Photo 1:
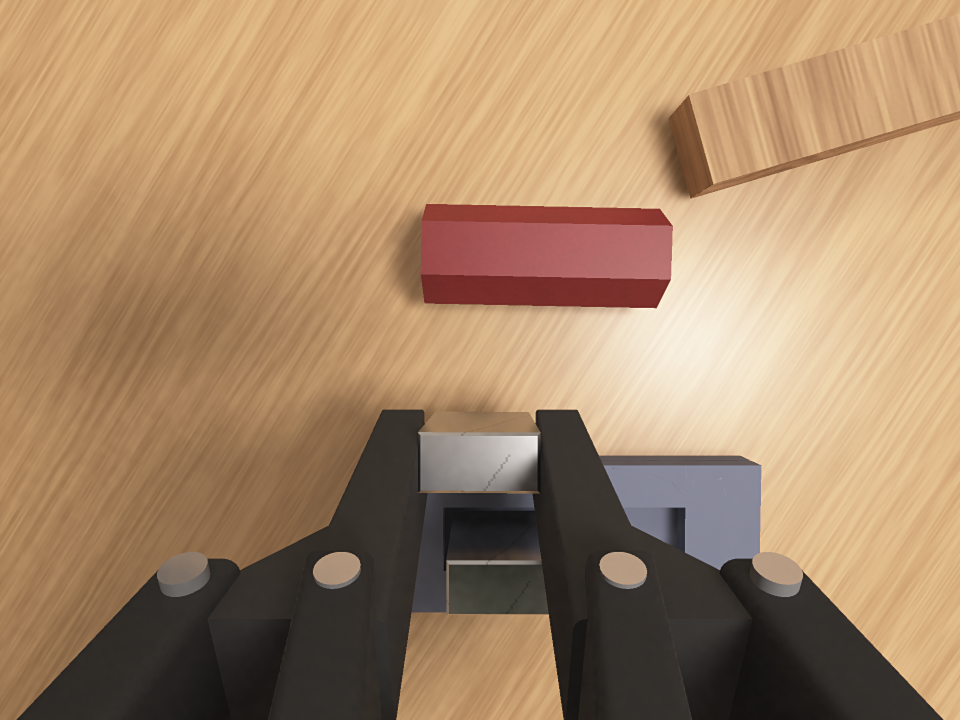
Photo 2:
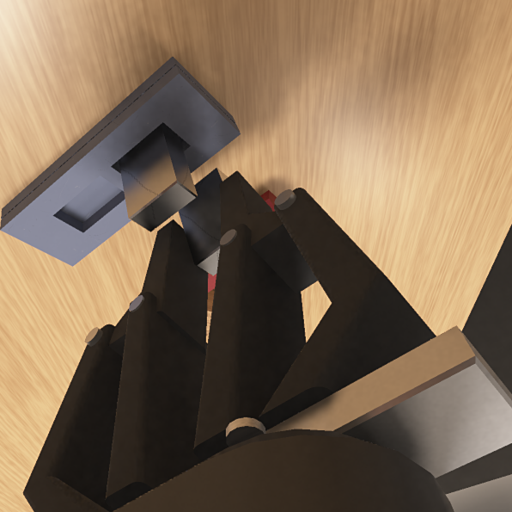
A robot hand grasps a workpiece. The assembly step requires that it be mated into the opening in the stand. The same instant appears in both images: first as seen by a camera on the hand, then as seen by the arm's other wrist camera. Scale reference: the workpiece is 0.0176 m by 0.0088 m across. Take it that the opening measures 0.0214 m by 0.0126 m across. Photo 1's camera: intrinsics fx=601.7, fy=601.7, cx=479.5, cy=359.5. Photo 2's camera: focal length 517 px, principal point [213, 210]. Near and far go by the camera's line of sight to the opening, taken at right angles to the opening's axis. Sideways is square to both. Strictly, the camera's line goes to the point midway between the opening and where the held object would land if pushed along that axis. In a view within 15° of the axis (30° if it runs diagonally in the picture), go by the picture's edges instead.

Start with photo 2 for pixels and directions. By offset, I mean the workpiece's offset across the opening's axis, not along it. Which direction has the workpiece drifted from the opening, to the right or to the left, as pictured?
It has drifted to the right.
